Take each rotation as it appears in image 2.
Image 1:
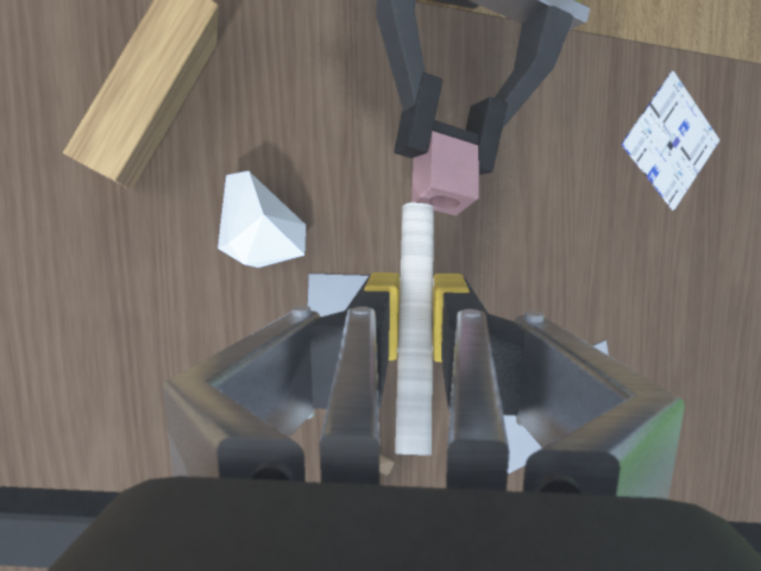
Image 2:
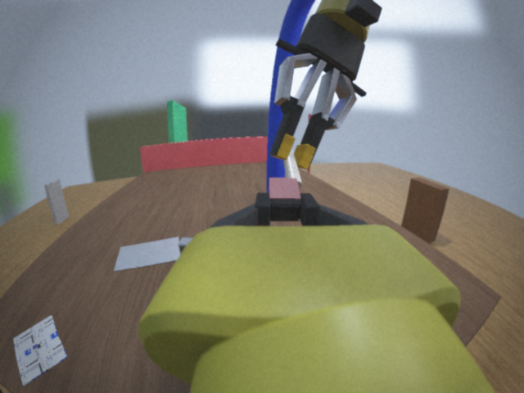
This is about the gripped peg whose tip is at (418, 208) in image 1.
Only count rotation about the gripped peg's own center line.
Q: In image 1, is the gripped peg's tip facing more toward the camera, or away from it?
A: away
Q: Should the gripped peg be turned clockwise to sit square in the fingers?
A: yes
